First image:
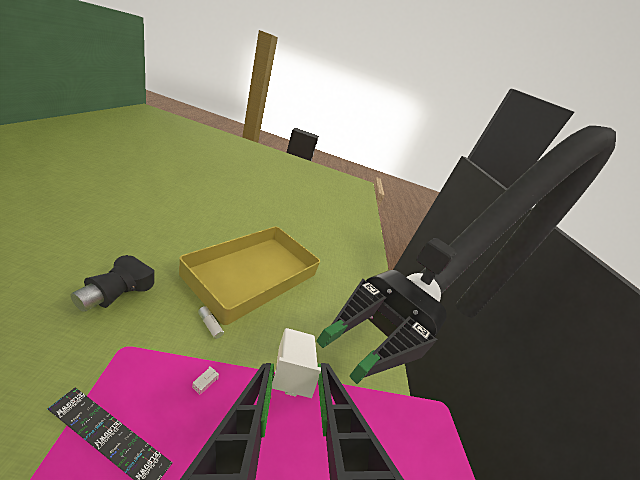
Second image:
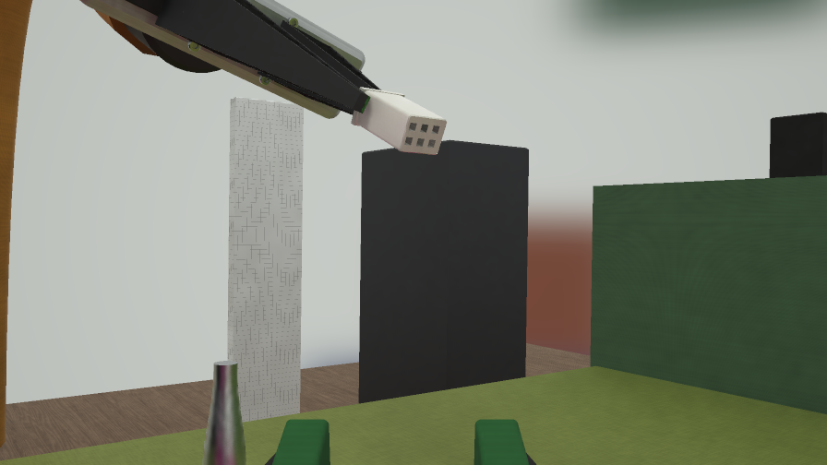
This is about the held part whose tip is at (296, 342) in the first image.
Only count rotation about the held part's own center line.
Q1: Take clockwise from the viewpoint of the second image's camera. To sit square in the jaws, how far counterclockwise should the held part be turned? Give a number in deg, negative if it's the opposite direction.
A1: -15.6
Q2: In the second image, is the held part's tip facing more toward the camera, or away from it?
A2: Toward
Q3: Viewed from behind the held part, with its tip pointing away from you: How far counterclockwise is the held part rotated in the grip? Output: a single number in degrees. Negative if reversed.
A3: -15.6
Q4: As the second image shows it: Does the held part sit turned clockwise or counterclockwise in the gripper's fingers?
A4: Counterclockwise
